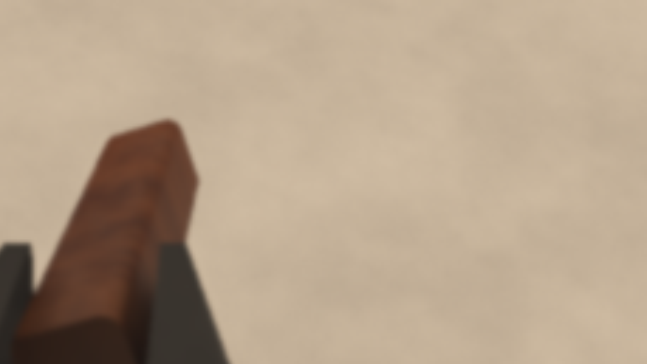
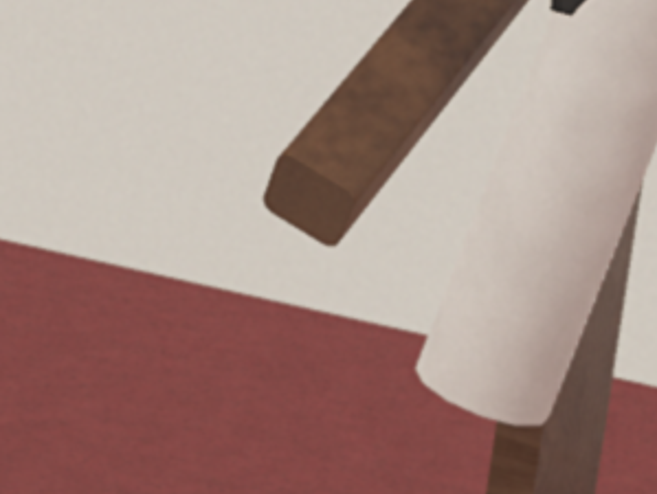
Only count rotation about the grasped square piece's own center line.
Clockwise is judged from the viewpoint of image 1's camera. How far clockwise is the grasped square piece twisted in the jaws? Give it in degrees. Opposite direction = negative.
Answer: -18

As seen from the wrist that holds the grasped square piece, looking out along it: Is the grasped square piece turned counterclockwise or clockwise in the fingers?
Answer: counterclockwise

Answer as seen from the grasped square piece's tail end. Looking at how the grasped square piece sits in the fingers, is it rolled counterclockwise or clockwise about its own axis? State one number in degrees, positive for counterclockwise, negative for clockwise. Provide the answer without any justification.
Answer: 18

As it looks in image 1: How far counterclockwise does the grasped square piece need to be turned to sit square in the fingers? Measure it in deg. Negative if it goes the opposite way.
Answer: -18
